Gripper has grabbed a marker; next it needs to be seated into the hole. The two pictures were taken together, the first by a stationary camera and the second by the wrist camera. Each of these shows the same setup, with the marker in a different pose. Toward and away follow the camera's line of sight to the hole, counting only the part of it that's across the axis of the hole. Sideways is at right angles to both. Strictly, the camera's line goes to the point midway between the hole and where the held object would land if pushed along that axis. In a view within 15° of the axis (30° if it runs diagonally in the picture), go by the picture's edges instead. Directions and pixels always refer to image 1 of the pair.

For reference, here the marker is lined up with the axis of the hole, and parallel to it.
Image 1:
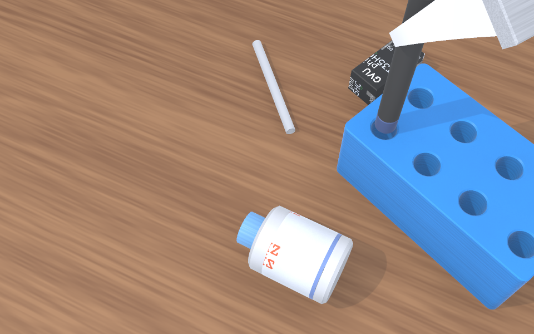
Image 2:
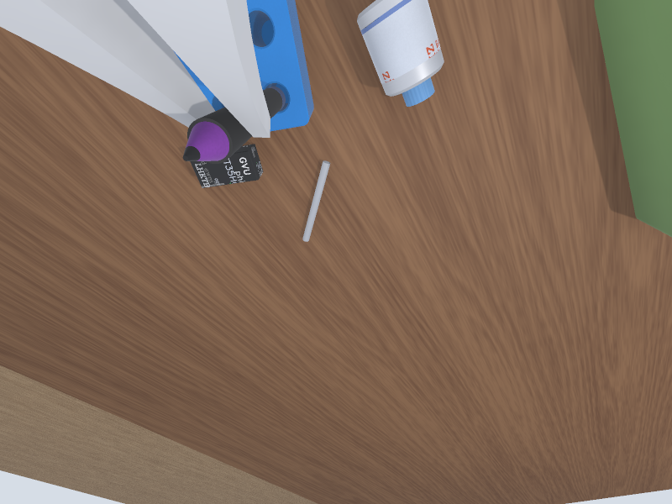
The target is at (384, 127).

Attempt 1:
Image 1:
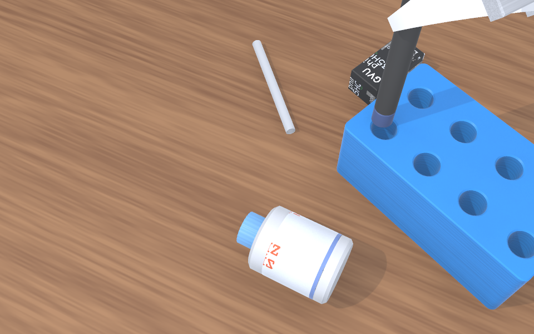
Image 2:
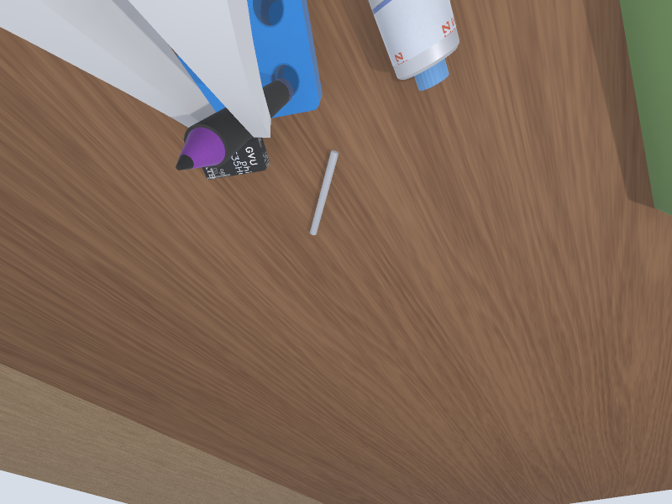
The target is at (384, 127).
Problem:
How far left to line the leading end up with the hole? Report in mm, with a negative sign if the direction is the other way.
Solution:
-2.8

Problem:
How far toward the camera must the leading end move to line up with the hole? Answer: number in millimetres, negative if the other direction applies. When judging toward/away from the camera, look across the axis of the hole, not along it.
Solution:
4.2

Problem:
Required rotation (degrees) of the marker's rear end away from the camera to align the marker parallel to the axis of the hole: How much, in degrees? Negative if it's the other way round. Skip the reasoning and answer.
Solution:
-5

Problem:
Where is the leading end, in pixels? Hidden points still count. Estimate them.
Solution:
(381, 120)

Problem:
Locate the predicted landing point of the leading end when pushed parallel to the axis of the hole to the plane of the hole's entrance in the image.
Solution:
(381, 120)

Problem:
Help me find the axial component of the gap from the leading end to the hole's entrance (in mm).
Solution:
0.6

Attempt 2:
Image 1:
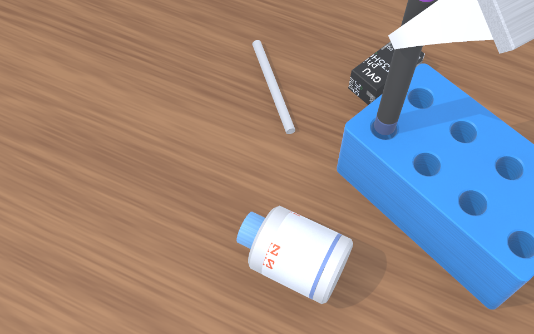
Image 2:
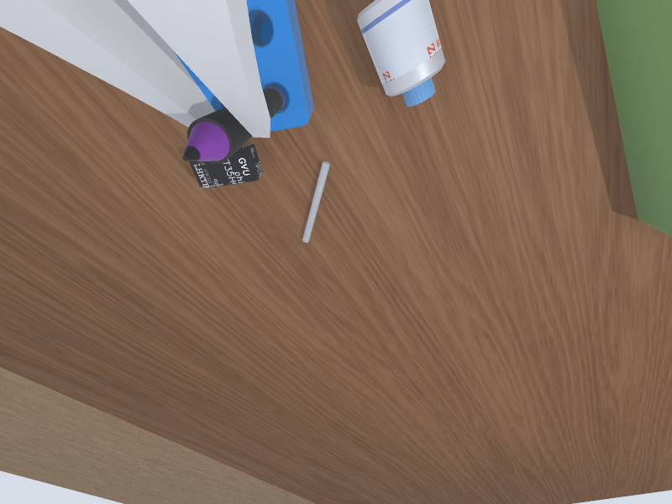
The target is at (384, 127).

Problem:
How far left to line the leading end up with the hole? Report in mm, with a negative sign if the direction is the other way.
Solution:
-0.1

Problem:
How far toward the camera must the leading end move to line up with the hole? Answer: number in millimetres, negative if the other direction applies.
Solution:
0.1

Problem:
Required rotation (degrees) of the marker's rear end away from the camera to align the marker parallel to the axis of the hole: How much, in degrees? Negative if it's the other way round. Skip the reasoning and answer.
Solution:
0

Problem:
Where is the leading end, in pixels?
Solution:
(384, 127)

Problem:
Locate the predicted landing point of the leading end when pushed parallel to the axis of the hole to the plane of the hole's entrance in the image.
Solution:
(384, 127)

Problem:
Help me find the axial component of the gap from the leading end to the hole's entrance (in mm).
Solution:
0.5

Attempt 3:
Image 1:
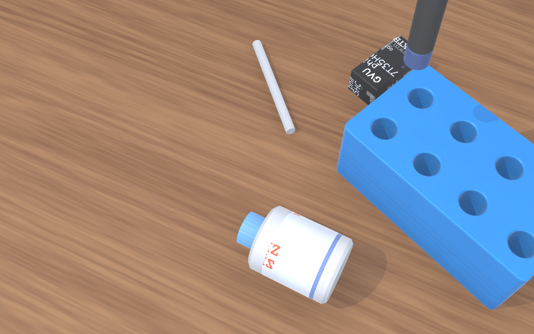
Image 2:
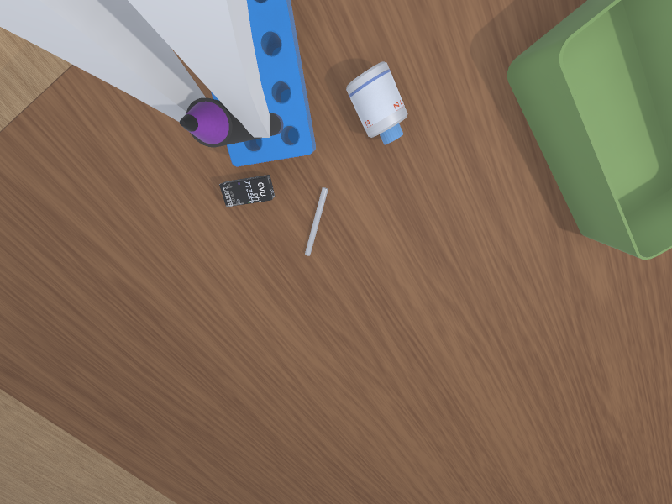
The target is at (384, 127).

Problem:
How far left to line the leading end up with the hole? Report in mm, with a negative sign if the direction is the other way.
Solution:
5.3

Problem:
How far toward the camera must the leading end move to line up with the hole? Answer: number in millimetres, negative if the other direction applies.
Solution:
-3.9

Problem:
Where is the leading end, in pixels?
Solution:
(416, 61)

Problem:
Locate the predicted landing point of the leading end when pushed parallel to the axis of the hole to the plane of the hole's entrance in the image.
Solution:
(391, 135)

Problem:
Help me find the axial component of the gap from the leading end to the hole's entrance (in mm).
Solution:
66.2

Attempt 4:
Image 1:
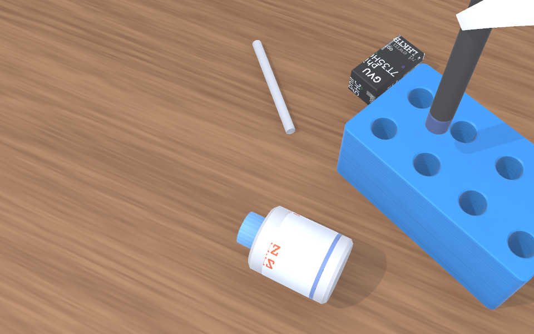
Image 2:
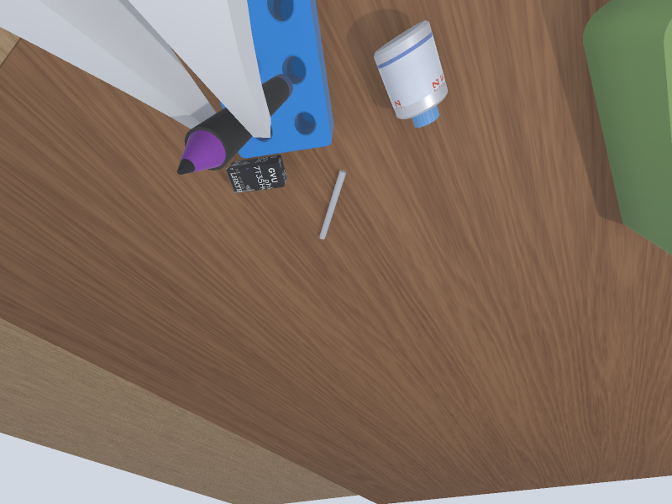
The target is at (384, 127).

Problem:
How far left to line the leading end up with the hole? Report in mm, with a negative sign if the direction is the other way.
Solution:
26.3

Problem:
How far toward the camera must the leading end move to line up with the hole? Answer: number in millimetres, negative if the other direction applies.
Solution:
-8.4

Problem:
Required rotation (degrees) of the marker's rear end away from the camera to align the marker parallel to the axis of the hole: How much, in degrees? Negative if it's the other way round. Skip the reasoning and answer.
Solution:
-3

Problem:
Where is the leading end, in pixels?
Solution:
(436, 126)

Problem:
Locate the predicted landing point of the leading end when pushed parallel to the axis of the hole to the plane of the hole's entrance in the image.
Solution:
(424, 154)

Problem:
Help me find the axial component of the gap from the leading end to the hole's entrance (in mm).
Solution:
28.7
